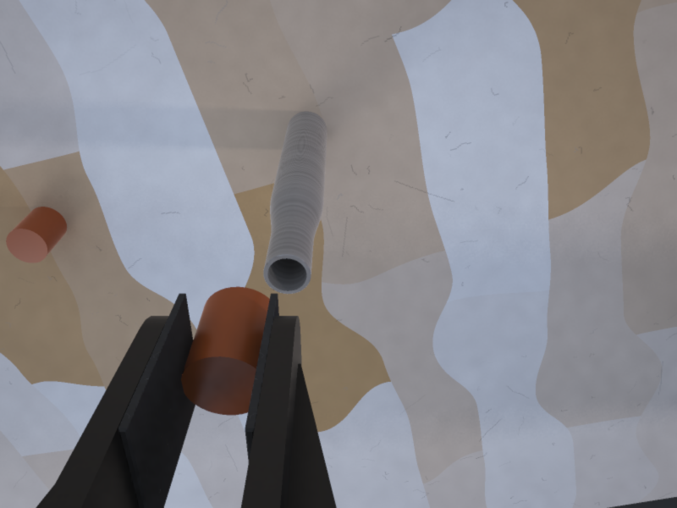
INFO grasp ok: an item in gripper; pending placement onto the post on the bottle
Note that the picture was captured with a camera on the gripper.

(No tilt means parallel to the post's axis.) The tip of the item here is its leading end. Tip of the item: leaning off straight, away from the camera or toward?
Toward
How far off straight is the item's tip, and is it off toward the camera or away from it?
4.7°, toward the camera
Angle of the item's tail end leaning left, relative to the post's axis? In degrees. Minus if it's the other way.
0.3
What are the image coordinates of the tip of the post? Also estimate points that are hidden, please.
(287,275)
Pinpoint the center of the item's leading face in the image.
(241,315)
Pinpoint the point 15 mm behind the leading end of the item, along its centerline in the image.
(228,370)
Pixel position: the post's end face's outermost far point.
(283,294)
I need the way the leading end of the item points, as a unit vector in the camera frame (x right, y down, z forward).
[0.02, -0.59, 0.81]
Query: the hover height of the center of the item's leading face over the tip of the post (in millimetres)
16.9 mm
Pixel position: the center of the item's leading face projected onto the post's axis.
(280,320)
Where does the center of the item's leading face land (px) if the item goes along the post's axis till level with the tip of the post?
(252,269)
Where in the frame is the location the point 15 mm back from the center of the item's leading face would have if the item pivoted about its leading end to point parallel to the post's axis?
(229,365)
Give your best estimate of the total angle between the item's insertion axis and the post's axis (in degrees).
4.7 degrees
